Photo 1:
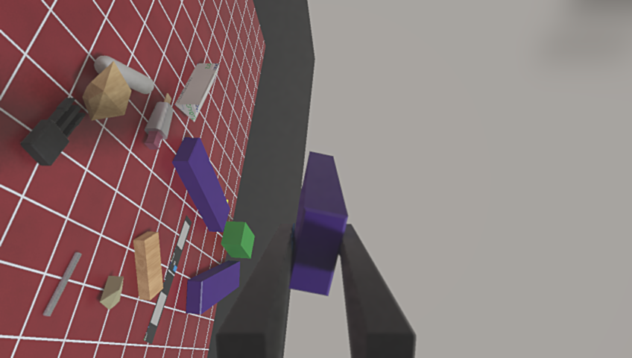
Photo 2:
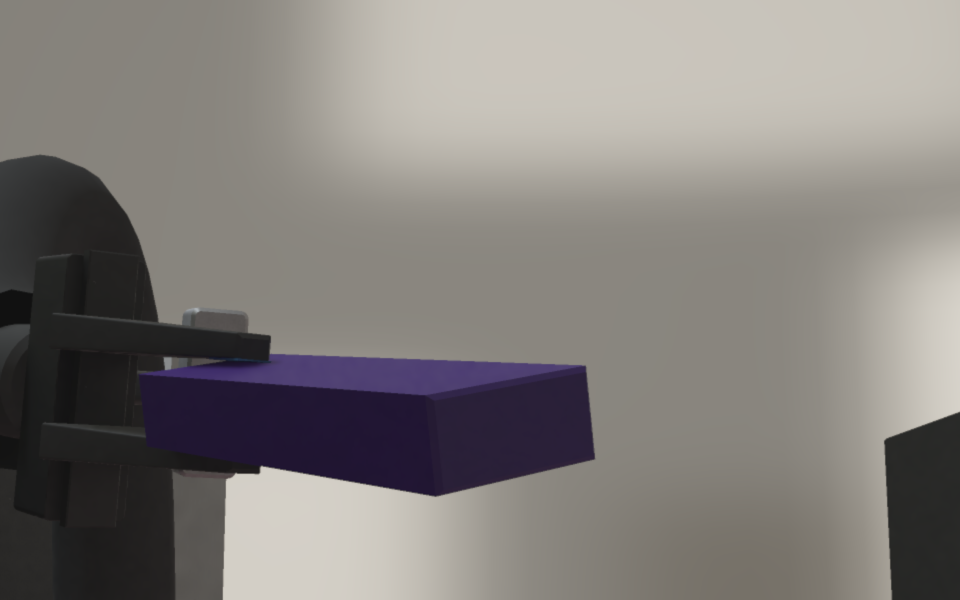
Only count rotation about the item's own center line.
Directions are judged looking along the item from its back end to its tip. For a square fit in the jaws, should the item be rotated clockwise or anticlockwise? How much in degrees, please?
12° anticlockwise
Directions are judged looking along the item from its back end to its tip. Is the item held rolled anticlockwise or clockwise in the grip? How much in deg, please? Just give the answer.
12° clockwise
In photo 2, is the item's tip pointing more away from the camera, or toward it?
Toward
